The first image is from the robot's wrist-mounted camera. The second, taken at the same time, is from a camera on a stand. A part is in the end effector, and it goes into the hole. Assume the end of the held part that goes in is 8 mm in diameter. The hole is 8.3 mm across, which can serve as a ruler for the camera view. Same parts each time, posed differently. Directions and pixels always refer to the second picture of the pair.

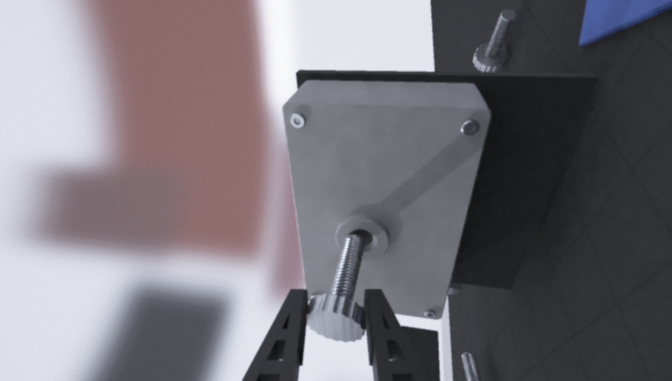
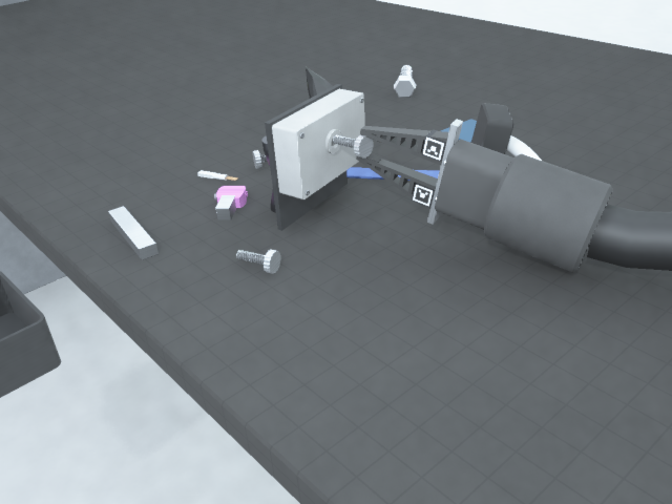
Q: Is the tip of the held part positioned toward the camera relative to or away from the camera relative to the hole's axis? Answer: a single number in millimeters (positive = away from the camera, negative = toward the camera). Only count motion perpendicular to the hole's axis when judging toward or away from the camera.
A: -1.0
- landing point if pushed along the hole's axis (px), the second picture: (335, 139)
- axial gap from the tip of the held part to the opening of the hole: 0.7 mm

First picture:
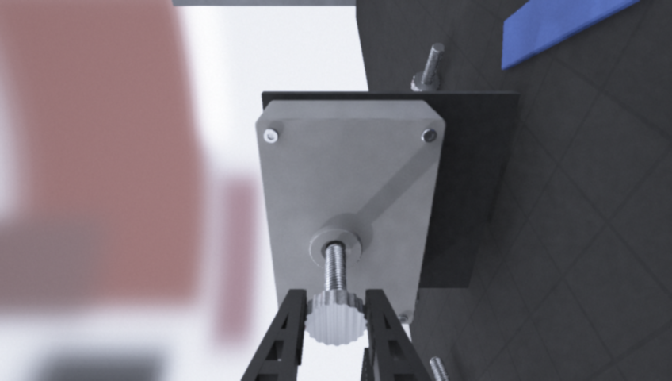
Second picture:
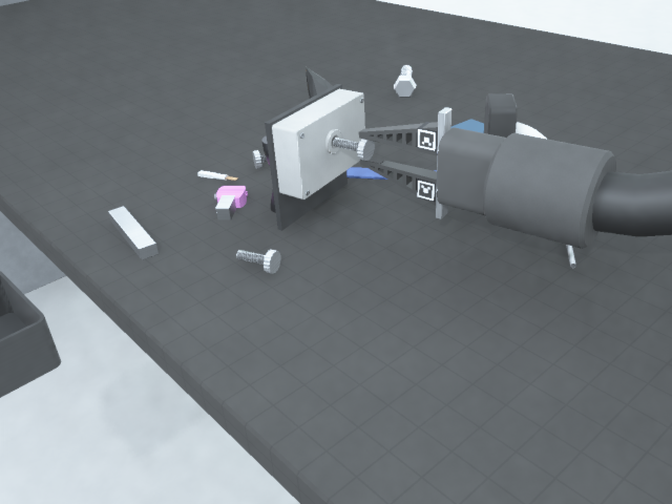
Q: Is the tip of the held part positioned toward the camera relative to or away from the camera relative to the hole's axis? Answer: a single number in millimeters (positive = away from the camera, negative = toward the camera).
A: 0.0
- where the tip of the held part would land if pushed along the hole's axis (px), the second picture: (335, 141)
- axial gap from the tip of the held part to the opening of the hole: 0.1 mm

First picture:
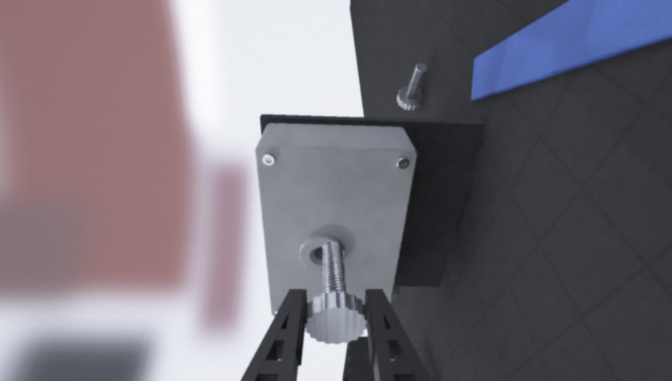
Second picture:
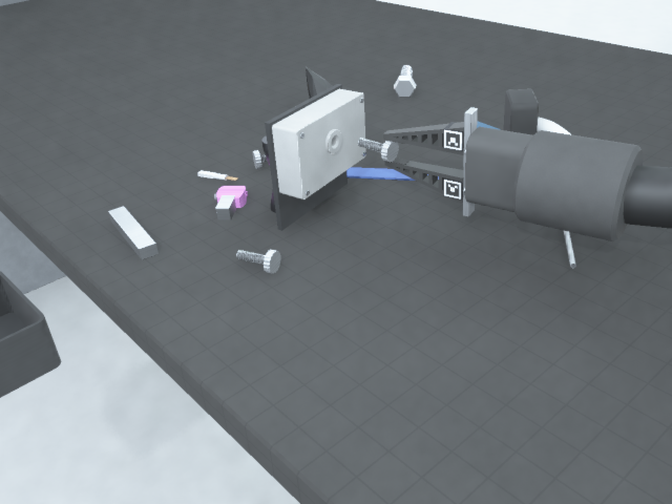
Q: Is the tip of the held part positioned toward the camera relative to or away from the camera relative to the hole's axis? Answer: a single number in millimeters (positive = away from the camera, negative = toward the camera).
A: 17.6
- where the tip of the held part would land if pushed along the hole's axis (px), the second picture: (346, 138)
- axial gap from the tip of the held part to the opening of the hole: 14.2 mm

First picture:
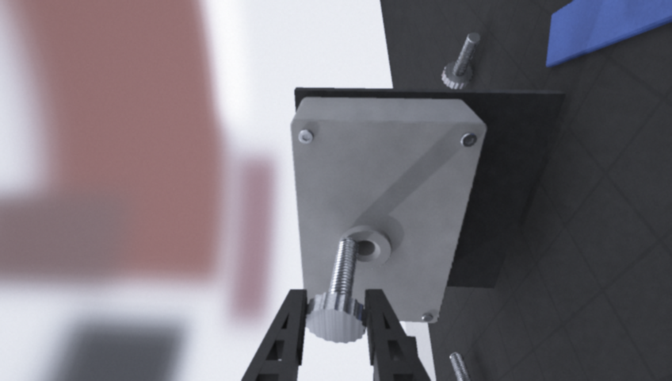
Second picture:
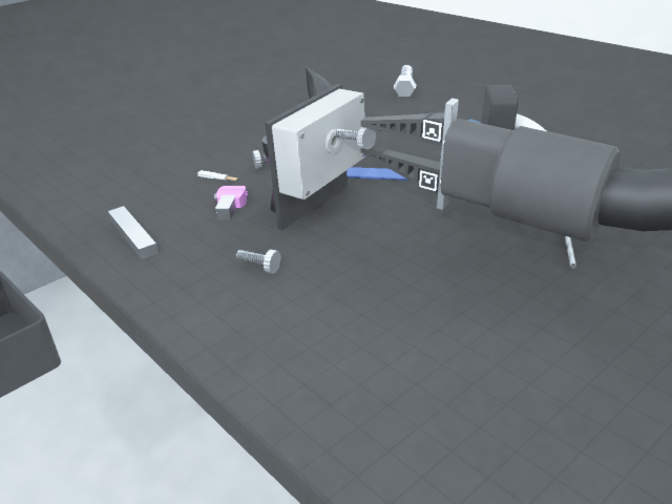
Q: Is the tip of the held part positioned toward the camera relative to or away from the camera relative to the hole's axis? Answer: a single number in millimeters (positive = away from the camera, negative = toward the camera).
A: 0.3
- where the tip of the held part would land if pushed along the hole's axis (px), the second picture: (337, 133)
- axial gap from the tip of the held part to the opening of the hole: 0.7 mm

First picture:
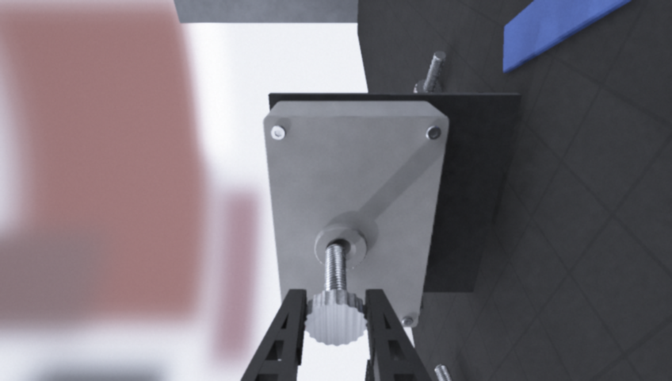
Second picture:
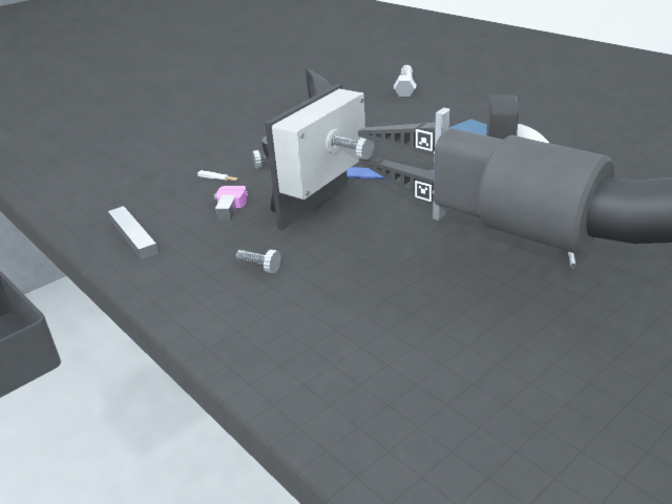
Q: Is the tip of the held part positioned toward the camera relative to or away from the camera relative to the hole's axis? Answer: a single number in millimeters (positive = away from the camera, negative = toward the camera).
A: -1.3
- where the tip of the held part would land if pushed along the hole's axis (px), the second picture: (334, 139)
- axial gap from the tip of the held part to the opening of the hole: 0.5 mm
